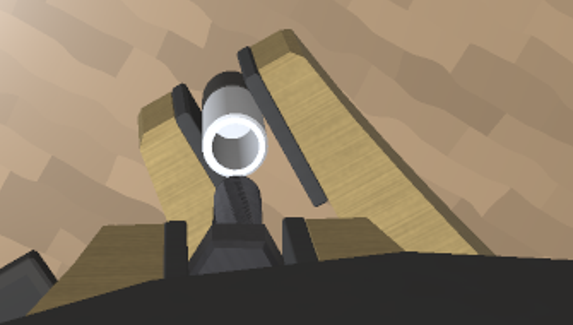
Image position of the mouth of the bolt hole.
(235, 146)
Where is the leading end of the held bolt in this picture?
(237, 197)
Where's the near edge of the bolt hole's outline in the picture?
(233, 123)
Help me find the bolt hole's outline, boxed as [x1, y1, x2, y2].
[211, 123, 258, 169]
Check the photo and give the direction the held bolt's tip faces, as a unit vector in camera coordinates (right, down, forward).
[0.04, -0.42, 0.90]
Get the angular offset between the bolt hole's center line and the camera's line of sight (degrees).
15°
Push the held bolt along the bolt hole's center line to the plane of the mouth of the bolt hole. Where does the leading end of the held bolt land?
(235, 170)
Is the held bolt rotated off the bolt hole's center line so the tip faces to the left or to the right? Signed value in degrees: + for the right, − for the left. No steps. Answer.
2
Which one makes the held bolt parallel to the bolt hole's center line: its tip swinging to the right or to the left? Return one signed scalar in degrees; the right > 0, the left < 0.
-2
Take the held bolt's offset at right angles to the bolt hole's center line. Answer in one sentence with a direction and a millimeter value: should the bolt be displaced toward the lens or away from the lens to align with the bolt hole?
It should be displaced 3 mm toward the lens.
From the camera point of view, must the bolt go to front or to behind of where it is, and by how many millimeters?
To front, 3 mm
